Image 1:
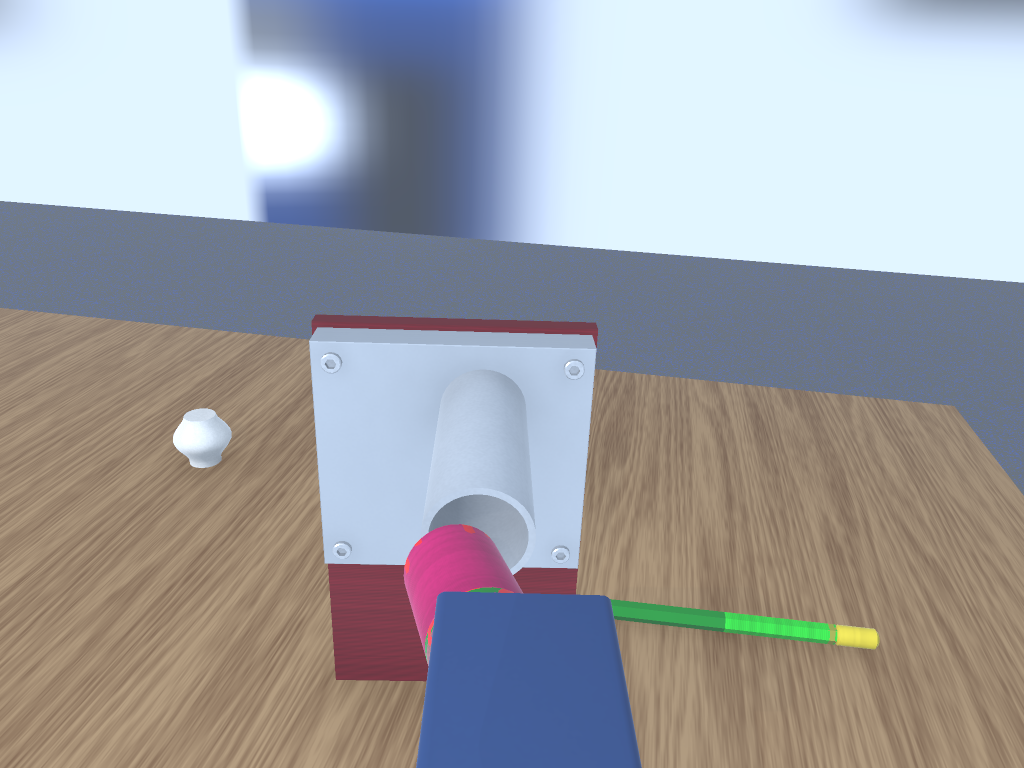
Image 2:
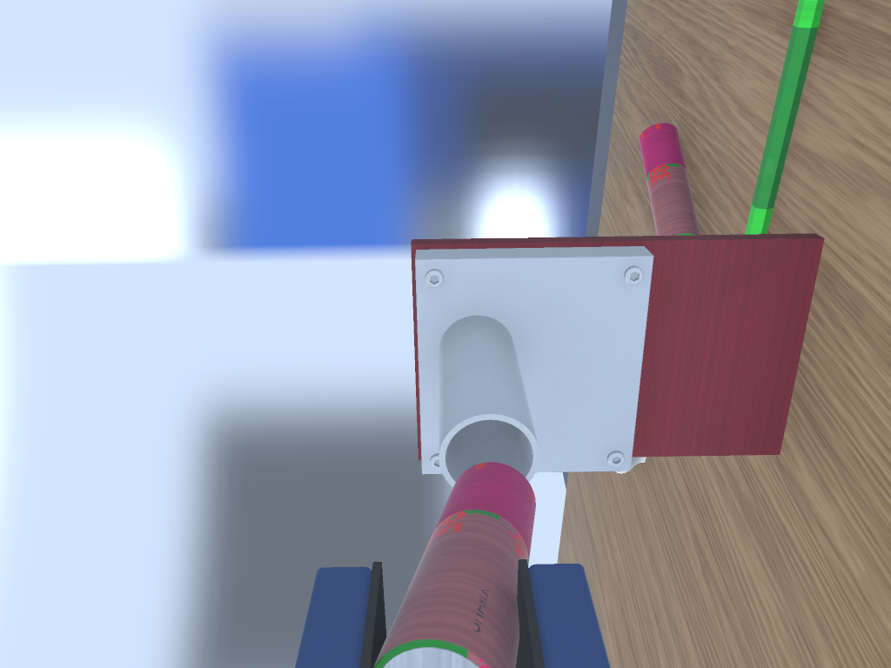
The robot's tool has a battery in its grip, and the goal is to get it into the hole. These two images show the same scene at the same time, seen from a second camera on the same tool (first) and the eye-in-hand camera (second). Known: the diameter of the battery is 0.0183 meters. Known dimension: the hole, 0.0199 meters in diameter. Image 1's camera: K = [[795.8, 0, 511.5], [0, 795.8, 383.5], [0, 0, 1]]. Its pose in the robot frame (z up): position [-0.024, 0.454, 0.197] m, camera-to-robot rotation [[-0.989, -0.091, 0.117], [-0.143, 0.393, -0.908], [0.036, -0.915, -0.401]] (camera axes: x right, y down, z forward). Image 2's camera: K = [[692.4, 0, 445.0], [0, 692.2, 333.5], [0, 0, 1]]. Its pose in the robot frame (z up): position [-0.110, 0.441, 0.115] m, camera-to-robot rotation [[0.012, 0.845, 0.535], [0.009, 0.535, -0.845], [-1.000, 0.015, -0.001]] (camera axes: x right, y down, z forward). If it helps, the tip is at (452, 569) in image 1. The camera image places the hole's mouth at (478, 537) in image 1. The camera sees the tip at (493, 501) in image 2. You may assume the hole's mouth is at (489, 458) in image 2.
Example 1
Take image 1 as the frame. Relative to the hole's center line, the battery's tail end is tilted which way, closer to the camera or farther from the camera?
closer
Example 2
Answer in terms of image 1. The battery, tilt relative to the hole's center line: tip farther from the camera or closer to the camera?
farther
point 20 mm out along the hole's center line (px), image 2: (495, 513)
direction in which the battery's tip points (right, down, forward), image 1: [-0.26, -0.22, 0.94]
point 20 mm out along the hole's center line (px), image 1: (476, 603)
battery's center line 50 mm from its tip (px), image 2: (455, 637)
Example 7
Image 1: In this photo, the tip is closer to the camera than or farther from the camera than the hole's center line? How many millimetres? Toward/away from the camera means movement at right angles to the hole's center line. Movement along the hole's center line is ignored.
farther, 0.4 mm
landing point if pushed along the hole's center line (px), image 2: (490, 475)
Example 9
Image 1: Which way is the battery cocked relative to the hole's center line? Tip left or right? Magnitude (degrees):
left, 13 degrees
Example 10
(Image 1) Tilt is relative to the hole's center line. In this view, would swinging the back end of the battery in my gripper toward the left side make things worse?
No
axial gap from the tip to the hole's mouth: 9.9 mm
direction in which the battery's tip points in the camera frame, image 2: [0.18, -0.16, 0.97]
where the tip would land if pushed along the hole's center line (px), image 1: (455, 538)
